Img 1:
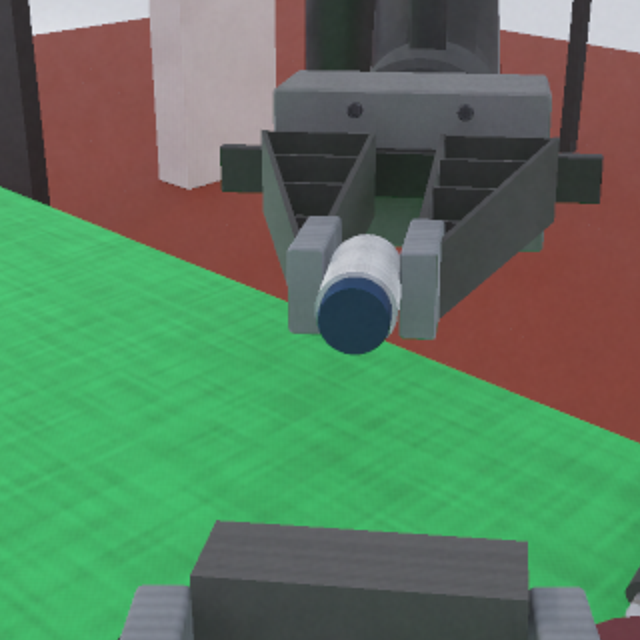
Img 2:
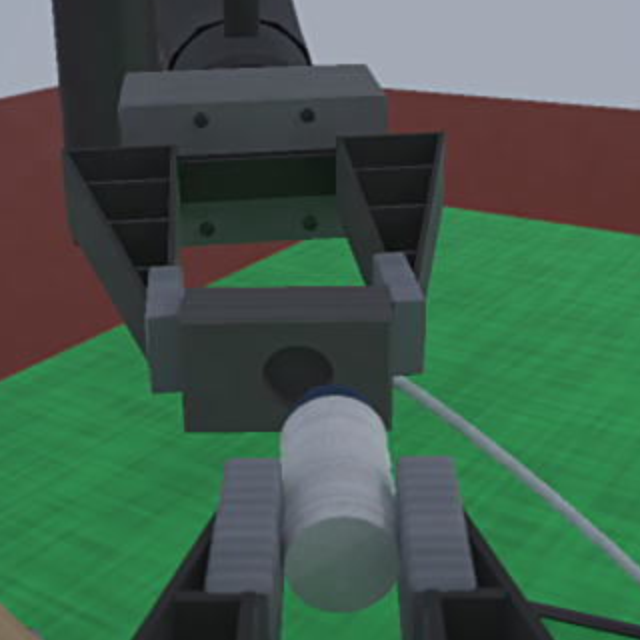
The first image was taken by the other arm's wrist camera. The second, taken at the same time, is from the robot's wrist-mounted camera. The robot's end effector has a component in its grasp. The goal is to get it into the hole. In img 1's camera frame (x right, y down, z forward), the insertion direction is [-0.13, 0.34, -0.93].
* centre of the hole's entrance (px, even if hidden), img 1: (353, 608)
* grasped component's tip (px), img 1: (353, 321)
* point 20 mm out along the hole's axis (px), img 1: (368, 539)
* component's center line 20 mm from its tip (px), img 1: (362, 288)
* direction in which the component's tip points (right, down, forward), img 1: [-0.09, 0.35, -0.93]
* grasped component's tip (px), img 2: (332, 422)
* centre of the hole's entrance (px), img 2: (297, 378)
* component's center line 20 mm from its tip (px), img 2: (337, 497)
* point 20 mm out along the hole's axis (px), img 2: (295, 428)
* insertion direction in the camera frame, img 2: [0.00, -0.34, 0.94]
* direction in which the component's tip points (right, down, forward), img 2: [-0.04, -0.33, 0.94]
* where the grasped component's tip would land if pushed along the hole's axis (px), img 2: (331, 272)
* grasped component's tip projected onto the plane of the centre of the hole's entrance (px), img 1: (301, 458)
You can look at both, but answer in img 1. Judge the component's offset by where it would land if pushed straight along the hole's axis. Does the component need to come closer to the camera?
No.
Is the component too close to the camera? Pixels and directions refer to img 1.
Yes.
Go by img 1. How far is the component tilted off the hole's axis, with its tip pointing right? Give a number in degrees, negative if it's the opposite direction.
2
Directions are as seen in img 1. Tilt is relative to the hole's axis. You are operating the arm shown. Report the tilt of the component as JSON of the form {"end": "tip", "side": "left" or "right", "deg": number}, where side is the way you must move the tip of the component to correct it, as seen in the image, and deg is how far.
{"end": "tip", "side": "left", "deg": 2}
